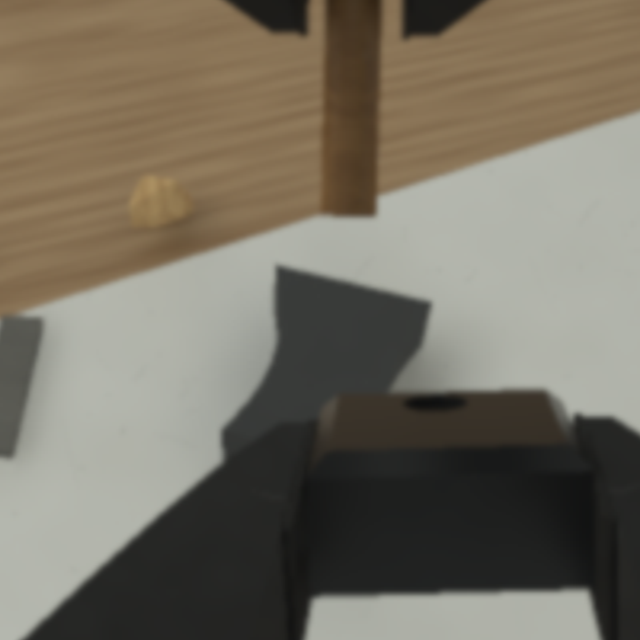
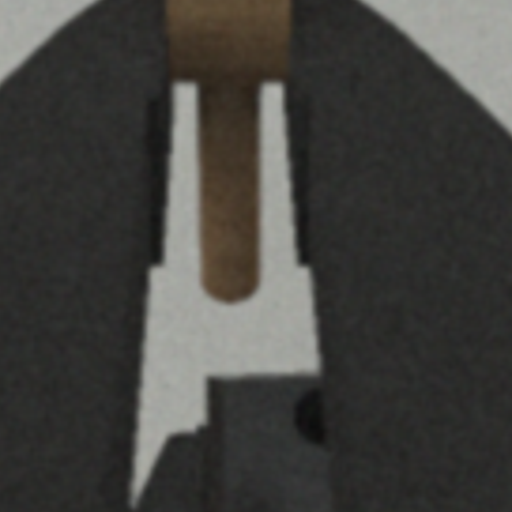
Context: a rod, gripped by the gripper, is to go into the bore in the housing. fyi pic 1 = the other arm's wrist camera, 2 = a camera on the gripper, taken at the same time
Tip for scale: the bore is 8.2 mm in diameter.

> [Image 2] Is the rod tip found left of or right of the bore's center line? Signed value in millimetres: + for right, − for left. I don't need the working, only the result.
-10.1

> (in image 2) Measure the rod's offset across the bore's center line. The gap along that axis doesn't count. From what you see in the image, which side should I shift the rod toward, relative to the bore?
The right

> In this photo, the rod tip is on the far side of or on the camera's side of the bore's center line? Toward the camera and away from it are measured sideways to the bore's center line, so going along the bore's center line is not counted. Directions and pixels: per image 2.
Far side
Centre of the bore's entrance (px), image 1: [435, 402]
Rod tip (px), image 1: [348, 215]
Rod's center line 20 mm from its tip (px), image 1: [352, 55]
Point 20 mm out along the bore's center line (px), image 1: [430, 245]
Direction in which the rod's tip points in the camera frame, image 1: [-0.03, 1.00, 0.07]
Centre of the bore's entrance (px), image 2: [326, 415]
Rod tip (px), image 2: [230, 278]
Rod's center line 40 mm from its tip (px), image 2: [228, 9]
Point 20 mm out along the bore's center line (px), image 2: [320, 310]
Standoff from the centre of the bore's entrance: 23.9 mm
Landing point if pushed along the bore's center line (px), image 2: [242, 405]
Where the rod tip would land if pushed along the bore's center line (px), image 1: [355, 401]

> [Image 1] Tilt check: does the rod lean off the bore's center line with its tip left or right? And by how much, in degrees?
Left, 3°

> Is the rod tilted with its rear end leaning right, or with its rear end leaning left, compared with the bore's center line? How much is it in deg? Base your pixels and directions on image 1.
Right, 3°
